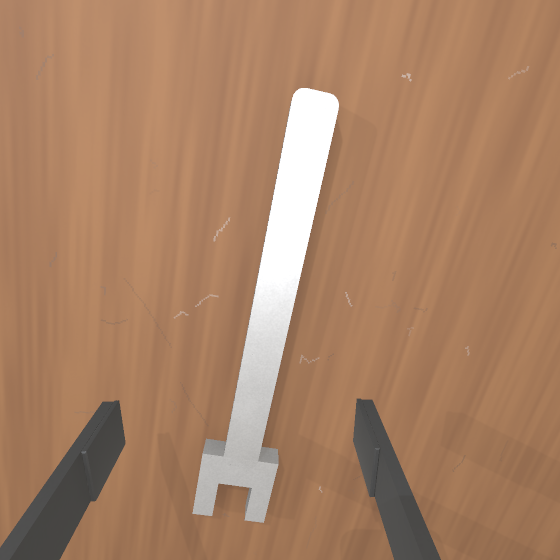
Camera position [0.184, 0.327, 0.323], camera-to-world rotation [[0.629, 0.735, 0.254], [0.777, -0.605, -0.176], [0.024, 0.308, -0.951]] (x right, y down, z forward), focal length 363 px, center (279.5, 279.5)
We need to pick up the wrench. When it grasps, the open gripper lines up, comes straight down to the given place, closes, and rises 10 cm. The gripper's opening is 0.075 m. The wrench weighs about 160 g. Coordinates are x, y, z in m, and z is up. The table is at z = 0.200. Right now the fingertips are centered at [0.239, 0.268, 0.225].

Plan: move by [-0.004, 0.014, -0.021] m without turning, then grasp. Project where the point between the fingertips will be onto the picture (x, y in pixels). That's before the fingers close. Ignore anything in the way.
[264, 354]

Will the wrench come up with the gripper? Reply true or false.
true
